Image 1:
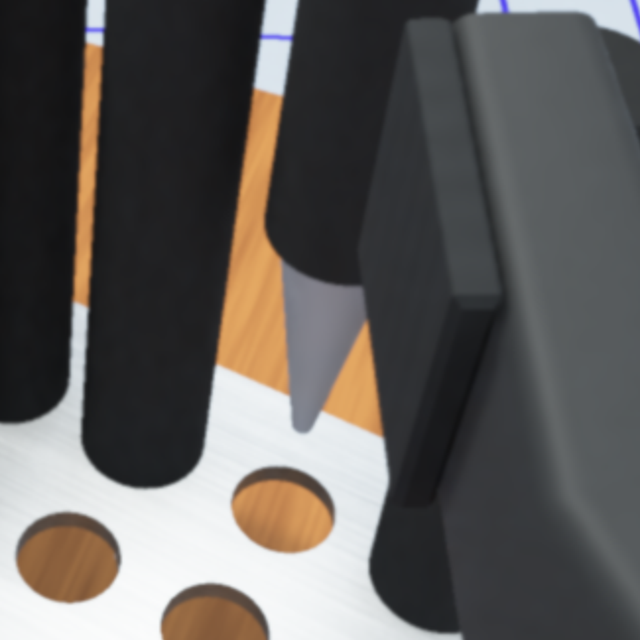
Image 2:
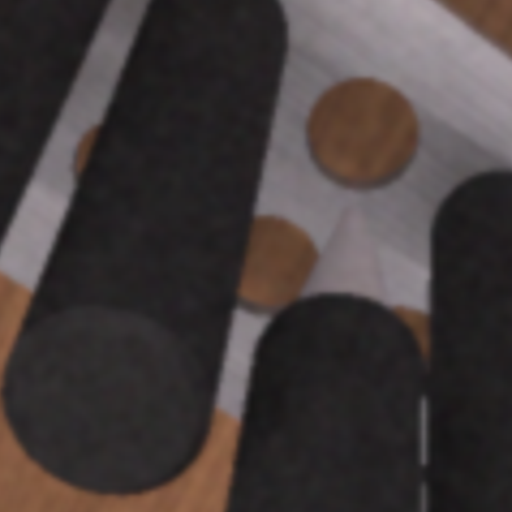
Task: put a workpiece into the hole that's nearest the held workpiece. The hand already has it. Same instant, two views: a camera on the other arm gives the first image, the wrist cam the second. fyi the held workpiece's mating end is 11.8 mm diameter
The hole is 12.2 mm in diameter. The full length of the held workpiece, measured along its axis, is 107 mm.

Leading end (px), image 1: [302, 425]
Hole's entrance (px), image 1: [283, 508]
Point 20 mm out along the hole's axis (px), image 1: [303, 403]
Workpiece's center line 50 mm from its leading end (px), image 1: [369, 87]
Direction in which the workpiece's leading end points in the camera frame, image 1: [0.01, 0.72, 0.69]
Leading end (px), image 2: [353, 216]
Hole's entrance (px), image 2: [362, 135]
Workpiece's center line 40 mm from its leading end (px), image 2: [332, 424]
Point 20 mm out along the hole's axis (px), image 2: [354, 215]
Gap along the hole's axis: 17.6 mm
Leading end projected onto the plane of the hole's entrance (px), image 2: [361, 146]
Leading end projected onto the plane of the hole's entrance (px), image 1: [283, 517]
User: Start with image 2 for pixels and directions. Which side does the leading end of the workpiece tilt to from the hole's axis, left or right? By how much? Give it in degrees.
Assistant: 0.0°
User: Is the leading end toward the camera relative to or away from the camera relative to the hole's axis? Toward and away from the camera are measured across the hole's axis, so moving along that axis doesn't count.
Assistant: Away
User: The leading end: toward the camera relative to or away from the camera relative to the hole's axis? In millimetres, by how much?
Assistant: Away, 1.1 mm
